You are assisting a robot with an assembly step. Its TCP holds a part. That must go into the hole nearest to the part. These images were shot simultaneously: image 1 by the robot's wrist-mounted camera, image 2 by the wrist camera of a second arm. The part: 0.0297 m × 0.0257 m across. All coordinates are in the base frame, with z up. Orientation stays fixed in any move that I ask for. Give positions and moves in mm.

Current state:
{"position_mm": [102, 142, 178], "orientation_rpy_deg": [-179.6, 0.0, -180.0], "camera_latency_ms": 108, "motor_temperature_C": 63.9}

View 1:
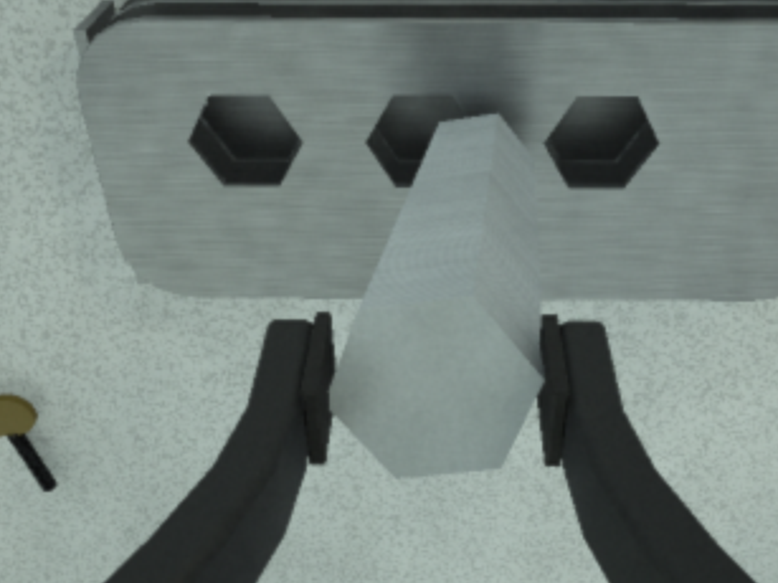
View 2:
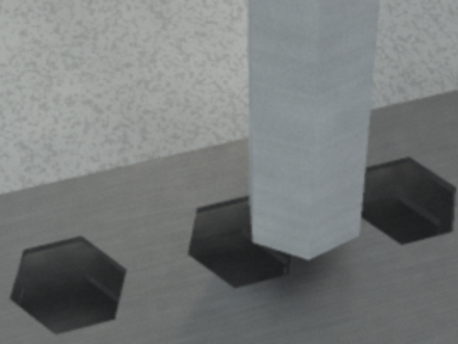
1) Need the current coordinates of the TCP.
[102, 142, 178]
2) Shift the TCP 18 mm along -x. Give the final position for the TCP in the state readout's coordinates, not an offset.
[84, 142, 178]
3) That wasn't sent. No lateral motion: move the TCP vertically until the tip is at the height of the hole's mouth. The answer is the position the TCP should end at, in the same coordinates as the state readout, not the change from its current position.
[102, 142, 170]
